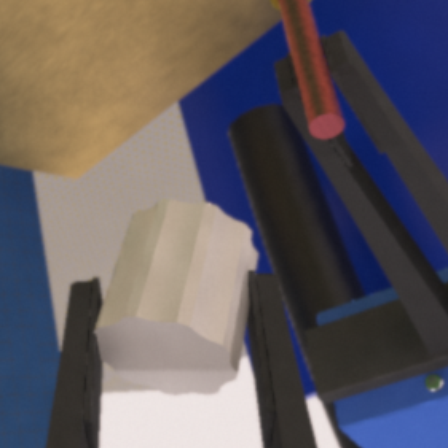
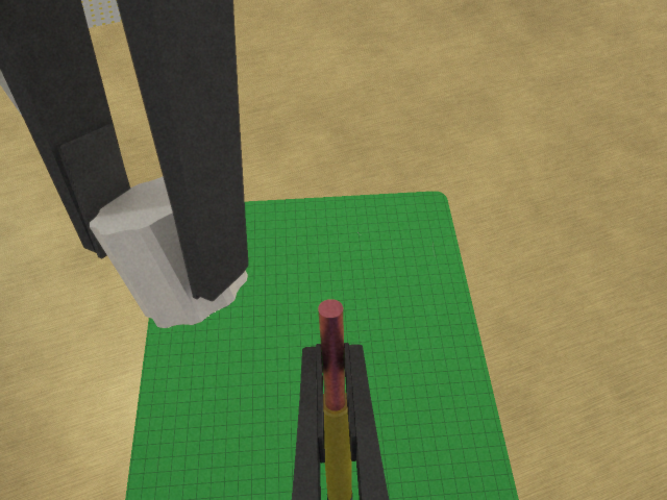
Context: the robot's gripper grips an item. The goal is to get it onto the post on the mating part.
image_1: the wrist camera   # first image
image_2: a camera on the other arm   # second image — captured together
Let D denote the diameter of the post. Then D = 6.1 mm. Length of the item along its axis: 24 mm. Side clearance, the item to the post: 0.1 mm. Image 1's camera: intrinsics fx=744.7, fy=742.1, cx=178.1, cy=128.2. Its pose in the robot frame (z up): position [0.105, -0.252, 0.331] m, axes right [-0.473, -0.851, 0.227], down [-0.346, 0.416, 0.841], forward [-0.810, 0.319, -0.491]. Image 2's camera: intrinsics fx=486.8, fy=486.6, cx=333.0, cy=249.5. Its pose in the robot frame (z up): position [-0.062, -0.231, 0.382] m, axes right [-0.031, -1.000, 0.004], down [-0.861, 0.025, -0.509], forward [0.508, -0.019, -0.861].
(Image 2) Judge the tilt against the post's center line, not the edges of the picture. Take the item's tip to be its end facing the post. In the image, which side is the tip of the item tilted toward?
Right
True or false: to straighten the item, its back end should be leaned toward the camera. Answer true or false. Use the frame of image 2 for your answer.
true
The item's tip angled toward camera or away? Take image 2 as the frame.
toward
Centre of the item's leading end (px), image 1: [192, 240]
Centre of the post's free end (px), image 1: [326, 126]
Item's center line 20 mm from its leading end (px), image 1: [168, 337]
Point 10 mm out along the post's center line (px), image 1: [337, 167]
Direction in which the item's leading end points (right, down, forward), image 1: [0.21, -0.69, 0.70]
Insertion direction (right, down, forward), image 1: [-0.04, -0.69, 0.72]
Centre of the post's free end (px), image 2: [330, 308]
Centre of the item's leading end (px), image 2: [197, 291]
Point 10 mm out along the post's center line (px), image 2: [329, 278]
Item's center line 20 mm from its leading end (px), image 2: [157, 216]
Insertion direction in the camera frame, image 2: [0.03, 0.76, 0.65]
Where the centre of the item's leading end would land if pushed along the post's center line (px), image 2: [206, 322]
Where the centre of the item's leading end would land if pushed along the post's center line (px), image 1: [189, 197]
